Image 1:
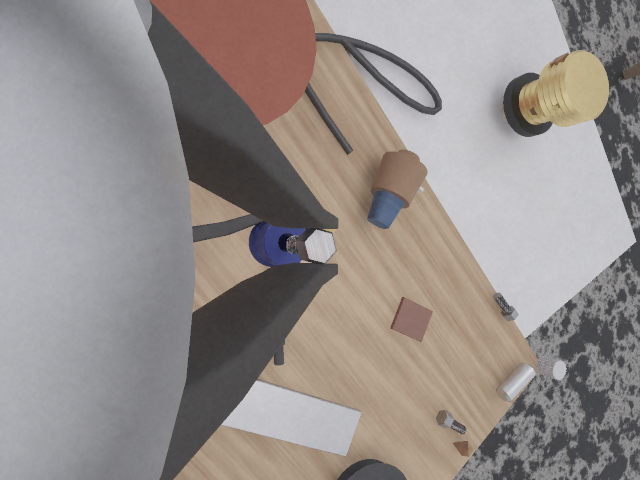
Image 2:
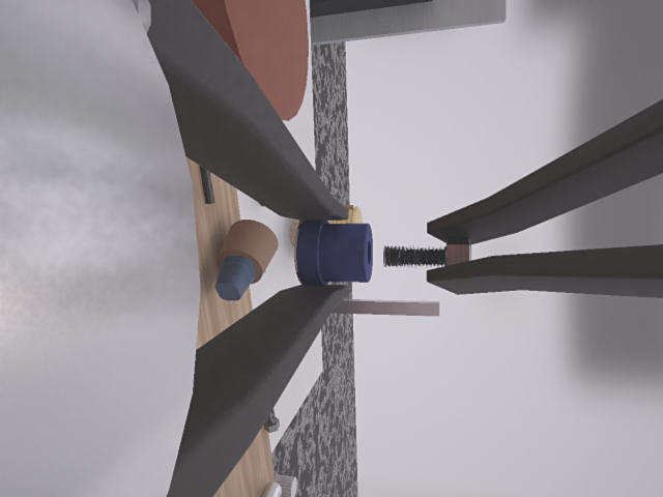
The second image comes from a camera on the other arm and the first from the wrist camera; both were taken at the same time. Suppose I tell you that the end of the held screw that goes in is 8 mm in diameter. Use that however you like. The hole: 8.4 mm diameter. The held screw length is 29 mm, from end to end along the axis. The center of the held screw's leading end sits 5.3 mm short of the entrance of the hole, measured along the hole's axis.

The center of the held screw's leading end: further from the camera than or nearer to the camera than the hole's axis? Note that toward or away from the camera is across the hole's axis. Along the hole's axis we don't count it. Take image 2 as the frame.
further
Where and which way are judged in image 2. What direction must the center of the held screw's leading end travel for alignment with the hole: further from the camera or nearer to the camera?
nearer
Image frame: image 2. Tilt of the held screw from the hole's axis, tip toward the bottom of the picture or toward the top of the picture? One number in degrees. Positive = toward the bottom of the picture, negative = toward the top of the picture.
-1
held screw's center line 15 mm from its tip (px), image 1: [306, 245]
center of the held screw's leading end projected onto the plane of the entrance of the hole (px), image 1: [290, 244]
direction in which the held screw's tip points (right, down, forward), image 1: [-0.39, -0.01, 0.92]
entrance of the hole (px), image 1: [287, 242]
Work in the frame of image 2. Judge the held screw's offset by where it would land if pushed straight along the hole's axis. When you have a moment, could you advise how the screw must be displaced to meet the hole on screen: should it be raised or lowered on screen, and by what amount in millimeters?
Raised, 1.2 mm
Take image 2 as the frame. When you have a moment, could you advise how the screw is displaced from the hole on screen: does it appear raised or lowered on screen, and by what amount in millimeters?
Lowered, 1.2 mm
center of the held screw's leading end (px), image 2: [384, 256]
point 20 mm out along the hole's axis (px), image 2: [427, 253]
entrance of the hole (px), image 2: [369, 252]
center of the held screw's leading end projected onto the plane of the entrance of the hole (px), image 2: [369, 256]
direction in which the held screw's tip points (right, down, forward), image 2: [-0.97, -0.01, 0.22]
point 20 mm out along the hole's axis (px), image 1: [303, 243]
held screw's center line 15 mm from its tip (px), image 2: [427, 257]
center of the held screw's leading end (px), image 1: [294, 244]
